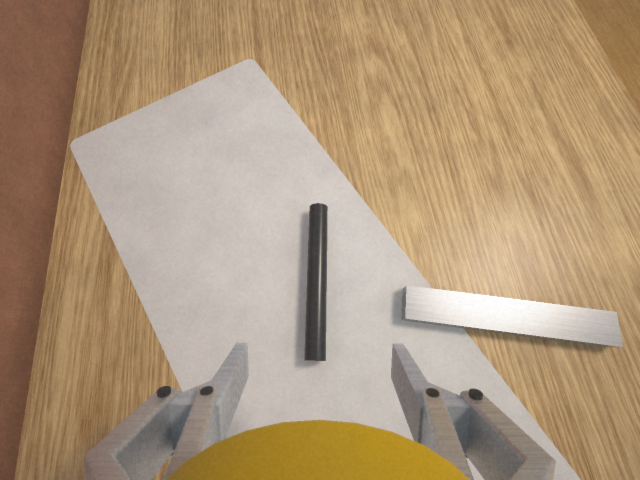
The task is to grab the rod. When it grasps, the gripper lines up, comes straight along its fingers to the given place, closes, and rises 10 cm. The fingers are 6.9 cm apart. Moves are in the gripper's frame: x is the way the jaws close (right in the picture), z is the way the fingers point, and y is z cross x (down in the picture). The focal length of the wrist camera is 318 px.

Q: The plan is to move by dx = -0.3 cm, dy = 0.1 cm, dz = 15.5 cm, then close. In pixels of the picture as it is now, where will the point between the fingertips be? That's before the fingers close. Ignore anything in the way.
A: (317, 271)

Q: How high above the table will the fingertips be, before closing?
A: 1.0 cm

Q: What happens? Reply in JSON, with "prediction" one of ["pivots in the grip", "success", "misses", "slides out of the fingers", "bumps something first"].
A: {"prediction": "success"}

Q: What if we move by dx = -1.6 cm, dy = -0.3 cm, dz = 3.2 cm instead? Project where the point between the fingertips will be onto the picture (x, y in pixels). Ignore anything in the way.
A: (292, 324)

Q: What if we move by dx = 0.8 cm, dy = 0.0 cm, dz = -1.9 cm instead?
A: (337, 385)
